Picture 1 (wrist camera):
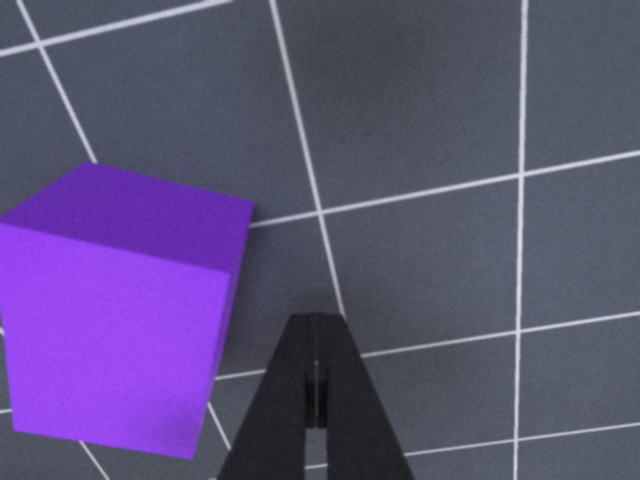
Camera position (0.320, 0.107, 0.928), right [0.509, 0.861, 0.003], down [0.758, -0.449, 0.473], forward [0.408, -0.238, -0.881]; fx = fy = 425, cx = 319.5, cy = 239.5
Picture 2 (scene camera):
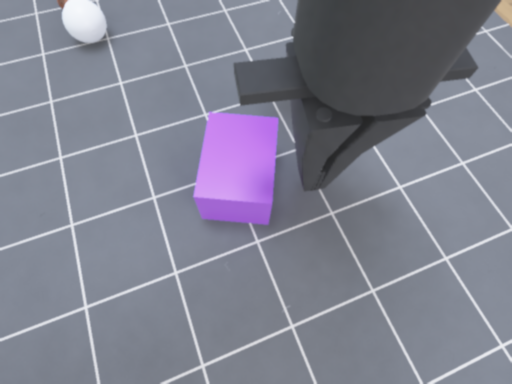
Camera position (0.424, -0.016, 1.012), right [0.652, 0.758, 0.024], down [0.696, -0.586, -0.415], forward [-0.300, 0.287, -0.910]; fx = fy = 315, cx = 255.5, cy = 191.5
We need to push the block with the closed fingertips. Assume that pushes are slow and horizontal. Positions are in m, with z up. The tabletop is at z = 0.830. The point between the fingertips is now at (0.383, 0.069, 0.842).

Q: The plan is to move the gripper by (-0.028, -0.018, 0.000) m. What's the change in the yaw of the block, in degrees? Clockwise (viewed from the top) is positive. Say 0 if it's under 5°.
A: -15
